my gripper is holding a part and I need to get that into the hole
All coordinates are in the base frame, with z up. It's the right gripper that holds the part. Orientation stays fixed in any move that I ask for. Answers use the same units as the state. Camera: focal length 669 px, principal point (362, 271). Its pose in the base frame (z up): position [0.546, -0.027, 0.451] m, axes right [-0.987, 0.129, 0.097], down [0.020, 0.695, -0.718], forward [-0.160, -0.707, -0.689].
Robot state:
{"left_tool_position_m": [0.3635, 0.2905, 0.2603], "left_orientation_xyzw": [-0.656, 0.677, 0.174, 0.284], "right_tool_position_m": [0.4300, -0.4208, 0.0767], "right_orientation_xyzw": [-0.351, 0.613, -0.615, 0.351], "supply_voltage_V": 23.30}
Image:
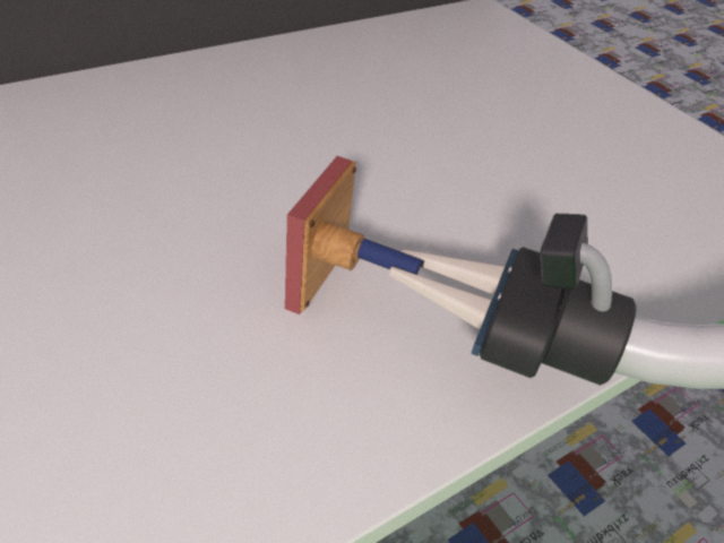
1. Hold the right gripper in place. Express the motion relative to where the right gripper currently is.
[0.0000, 0.0000, 0.0000]
